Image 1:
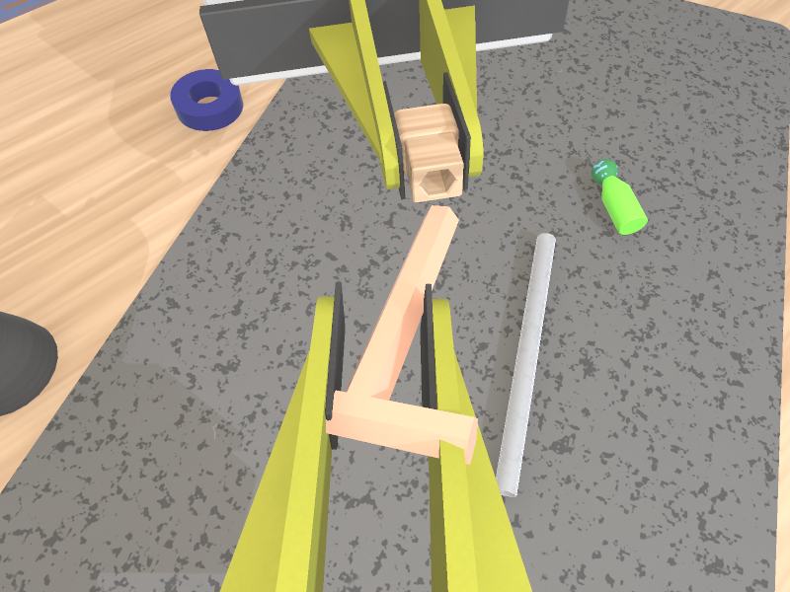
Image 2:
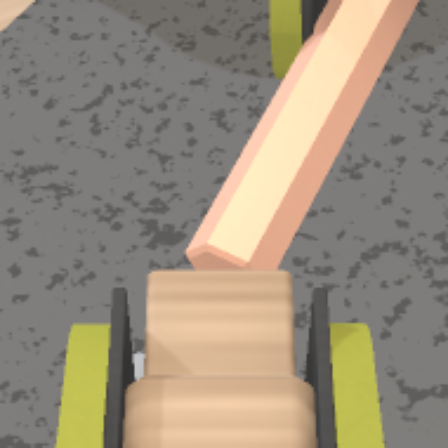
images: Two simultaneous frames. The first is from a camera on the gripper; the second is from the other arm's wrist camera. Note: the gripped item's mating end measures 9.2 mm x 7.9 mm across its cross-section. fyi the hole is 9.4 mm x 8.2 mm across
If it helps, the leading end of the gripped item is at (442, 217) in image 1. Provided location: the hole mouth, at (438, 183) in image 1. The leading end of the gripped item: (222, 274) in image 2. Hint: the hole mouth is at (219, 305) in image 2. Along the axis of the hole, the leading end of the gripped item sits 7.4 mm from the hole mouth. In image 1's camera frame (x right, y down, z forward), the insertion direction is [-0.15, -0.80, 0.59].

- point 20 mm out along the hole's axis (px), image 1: (454, 240)
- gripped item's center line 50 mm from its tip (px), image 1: (378, 367)
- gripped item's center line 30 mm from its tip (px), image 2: (340, 61)
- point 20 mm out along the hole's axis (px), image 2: (219, 150)
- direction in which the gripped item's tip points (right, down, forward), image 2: [-0.44, 0.80, -0.41]
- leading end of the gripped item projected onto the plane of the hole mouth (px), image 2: (223, 334)
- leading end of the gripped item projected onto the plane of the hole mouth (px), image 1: (436, 197)
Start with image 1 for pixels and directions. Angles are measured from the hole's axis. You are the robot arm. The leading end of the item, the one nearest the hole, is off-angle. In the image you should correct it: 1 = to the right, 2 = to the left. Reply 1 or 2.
2
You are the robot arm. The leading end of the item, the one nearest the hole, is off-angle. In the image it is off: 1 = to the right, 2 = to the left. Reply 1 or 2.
1
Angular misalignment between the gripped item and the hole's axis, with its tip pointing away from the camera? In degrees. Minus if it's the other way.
+14
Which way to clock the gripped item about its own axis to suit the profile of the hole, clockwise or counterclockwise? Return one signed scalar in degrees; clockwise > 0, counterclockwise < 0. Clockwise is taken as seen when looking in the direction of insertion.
+6
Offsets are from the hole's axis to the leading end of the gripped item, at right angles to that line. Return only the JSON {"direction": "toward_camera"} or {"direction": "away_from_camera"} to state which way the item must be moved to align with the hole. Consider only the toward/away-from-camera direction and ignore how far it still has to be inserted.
{"direction": "toward_camera"}
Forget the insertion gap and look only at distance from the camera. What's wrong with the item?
Too far from the camera.
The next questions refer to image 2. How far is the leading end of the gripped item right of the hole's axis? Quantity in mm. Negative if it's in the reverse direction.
+0.3
